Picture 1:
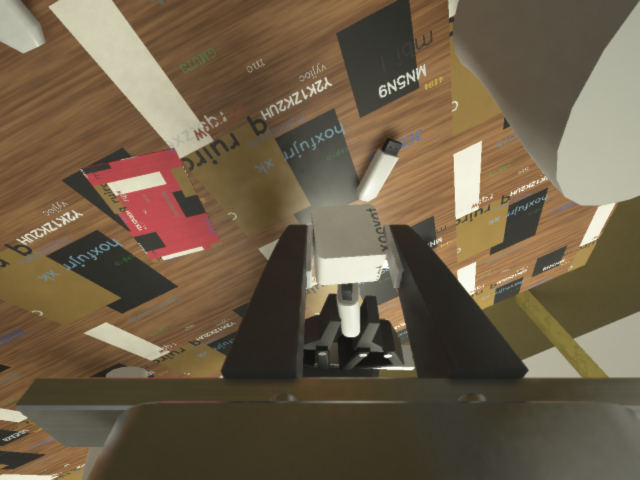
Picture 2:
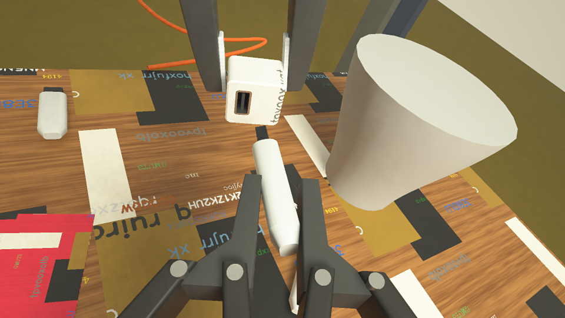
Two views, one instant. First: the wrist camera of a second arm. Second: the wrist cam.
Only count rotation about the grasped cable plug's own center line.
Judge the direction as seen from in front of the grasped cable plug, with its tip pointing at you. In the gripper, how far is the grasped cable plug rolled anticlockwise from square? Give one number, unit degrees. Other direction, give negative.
-7
